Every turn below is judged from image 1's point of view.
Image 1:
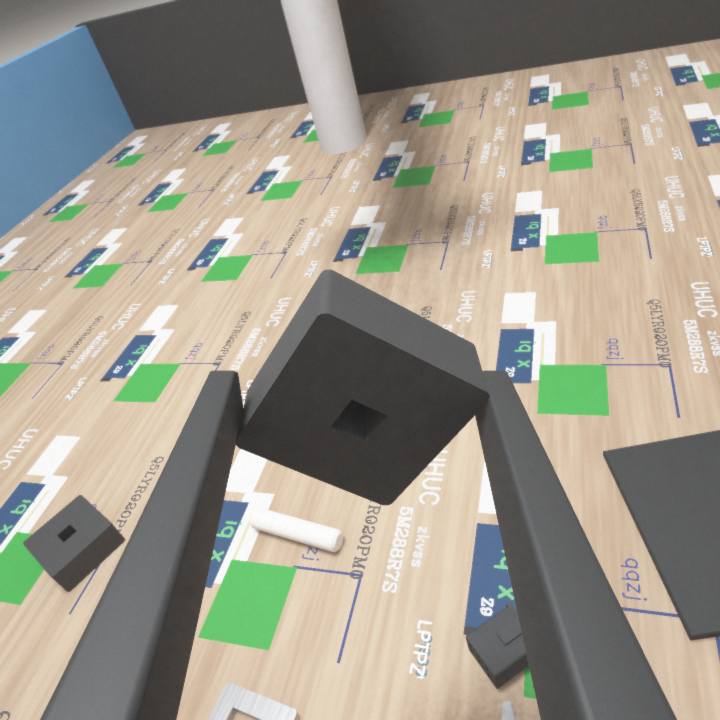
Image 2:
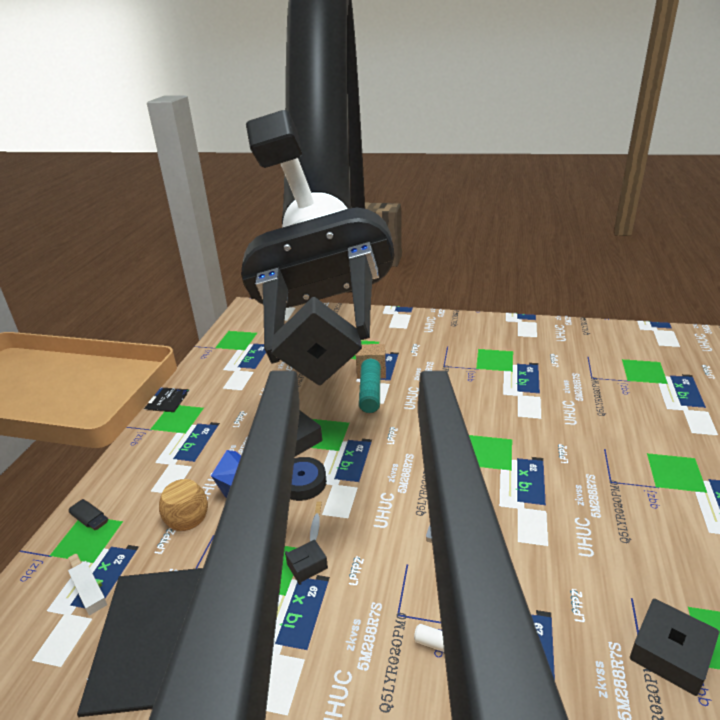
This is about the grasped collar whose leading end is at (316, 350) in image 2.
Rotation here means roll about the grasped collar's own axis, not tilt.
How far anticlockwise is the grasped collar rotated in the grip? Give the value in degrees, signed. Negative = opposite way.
-30.8
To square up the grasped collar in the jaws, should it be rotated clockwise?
No
